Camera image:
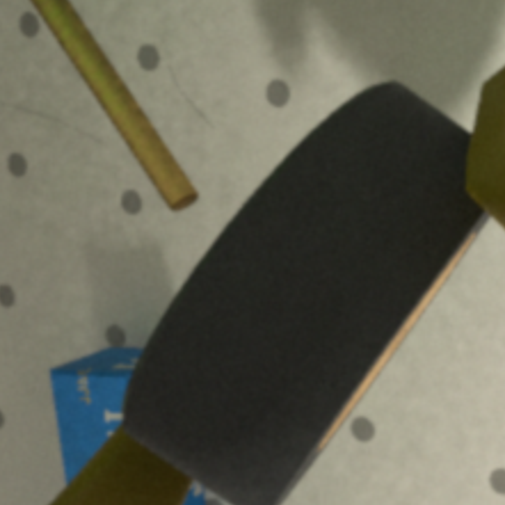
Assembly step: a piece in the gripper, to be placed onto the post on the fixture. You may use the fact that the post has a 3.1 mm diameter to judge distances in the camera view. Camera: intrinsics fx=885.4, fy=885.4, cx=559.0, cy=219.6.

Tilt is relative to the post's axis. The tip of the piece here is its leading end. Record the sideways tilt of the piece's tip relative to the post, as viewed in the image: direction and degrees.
Left, 20°
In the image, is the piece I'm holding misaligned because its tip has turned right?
No
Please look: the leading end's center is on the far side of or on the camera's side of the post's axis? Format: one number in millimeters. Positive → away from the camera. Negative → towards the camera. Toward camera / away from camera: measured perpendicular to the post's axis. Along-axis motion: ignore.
2
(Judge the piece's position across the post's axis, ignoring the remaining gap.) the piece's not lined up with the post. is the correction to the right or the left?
to the left
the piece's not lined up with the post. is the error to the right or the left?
to the right
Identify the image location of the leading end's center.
(271, 250)
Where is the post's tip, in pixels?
(185, 203)
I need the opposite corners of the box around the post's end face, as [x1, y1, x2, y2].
[171, 195, 200, 212]
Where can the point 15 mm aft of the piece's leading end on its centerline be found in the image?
(391, 334)
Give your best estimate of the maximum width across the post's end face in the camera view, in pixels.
33 px
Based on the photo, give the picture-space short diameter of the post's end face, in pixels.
9 px
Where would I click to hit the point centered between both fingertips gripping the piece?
(359, 224)
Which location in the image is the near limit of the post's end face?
(183, 200)
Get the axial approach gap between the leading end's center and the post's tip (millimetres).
8 mm
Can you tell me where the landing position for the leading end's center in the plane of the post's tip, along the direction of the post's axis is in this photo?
(228, 185)
